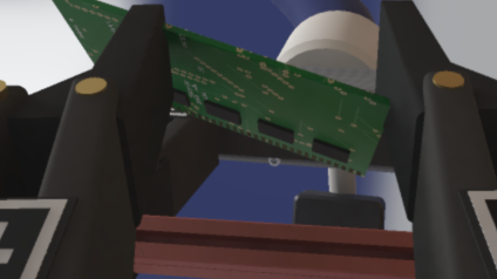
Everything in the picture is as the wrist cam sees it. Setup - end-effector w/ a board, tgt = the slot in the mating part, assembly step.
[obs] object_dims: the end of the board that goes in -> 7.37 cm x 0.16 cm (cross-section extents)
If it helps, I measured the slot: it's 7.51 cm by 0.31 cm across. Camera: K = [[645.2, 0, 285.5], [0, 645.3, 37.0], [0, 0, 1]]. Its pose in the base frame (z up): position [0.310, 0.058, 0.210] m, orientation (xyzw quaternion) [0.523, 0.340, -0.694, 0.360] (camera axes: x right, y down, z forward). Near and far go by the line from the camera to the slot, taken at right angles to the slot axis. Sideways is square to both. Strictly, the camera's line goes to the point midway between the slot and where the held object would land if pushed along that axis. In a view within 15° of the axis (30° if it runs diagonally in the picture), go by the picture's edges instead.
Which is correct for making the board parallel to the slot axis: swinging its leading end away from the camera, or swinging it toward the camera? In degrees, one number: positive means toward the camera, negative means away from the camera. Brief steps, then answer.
If it were straight, the board would be seen about 25° from end-on
It's seen about 19° from end-on
Its rear end leans 25 - 19 = 6° toward the camera, so its leading end points away from the camera
So: 6

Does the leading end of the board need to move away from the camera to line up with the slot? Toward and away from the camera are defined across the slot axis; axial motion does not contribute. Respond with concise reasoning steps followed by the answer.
Leading end at (232,127), slot at (268,244)
Gap along the axis ≈ 6.6 mm
Pushed straight in, it lands at (237,136)
Its miss has a component of 108.9 px away from the camera
Scale that way ≈ 3.63 px/mm
Offset = 108.9 / 3.63 = 30.0 mm
So: no

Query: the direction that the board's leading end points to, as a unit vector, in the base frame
[-0.05, -0.99, 0.15]

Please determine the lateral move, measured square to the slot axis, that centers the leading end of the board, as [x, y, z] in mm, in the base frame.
[26.8, -0.4, -14.5]

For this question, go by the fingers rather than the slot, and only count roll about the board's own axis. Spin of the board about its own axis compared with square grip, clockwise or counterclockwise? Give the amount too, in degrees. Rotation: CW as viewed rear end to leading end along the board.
clockwise, 21°

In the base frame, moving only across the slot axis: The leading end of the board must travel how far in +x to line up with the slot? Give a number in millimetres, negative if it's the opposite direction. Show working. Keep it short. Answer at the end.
Move right ≈ -5.9 mm, along [-0.64, -0.02, -0.77]
Move away from the camera ≈ -30.0 mm, along [-0.77, 0.02, 0.64]
x: -5.9 × -0.64 + -30.0 × -0.77 = 26.9 mm
So: 26.9

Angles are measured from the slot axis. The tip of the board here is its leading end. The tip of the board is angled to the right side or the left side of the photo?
It is angled to the left side.

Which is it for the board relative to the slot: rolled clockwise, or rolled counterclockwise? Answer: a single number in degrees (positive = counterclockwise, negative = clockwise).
-15

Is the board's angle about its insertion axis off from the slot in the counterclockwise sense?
No.

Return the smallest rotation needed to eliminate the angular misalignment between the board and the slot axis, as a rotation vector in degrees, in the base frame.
[7, 0, 3]

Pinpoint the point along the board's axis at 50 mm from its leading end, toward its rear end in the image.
(212,44)

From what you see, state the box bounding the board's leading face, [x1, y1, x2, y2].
[112, 82, 360, 175]

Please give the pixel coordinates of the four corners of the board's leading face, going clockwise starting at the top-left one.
(115,82), (360,170), (358,175), (112,87)

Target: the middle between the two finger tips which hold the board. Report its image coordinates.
(273,51)

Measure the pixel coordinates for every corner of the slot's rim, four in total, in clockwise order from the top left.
(127,228), (420,247), (420,261), (124,240)

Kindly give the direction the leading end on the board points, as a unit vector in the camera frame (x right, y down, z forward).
[0.00, 0.45, 0.89]

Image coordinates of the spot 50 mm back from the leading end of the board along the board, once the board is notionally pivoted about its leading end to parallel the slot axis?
(185,30)
